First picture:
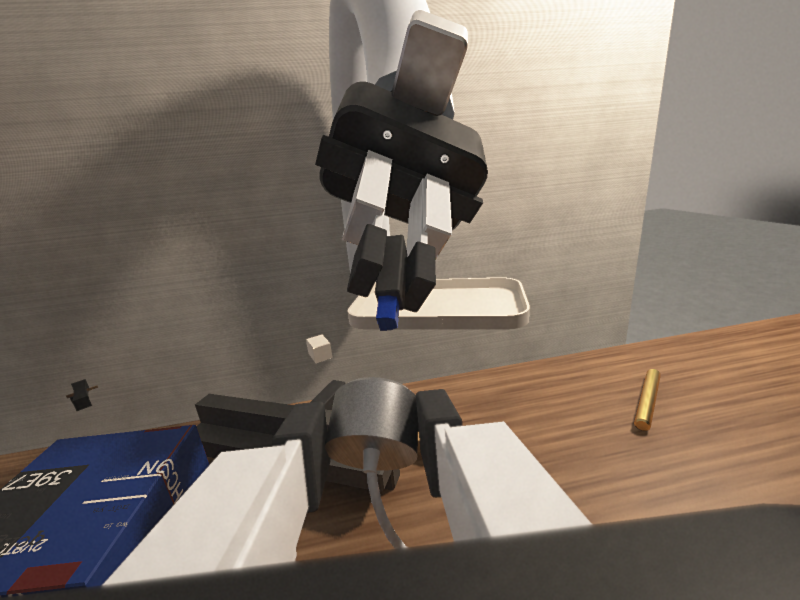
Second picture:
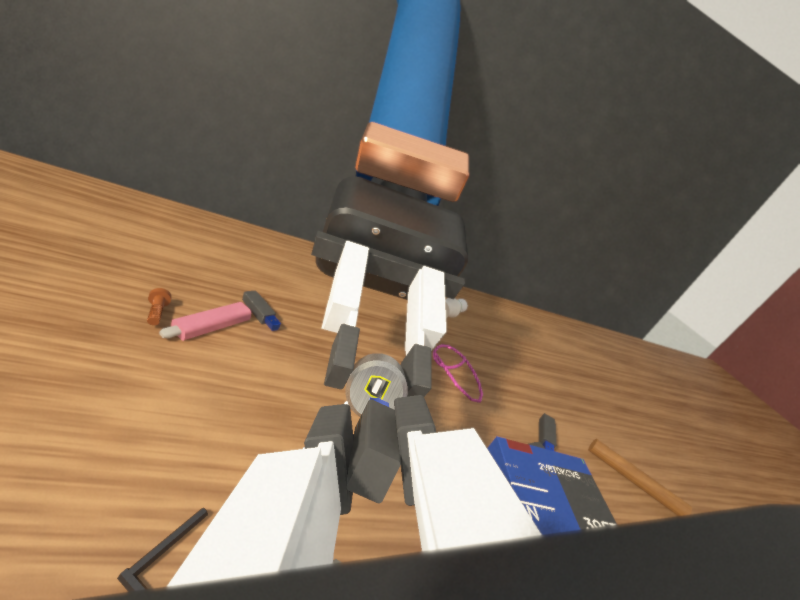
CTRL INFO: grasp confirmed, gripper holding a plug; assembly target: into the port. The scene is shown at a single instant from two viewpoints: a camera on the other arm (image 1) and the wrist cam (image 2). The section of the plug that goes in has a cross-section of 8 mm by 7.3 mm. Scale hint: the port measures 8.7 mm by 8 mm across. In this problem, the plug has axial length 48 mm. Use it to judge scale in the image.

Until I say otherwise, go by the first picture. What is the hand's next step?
It's lined up and straight, so slide it straight in.

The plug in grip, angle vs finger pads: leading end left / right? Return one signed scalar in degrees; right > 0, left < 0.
0
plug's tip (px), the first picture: (387, 324)
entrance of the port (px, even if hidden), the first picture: (378, 392)
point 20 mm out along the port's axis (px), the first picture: (384, 343)
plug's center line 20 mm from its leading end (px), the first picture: (391, 287)
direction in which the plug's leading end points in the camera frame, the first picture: [-0.06, 0.73, -0.68]
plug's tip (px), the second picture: (375, 408)
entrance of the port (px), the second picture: (377, 386)
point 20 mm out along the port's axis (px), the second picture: (376, 400)
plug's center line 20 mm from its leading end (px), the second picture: (374, 429)
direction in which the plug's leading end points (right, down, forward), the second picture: [-0.06, -0.05, 1.00]
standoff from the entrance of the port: 29.0 mm
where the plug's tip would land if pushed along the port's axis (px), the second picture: (376, 386)
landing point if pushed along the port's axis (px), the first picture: (379, 392)
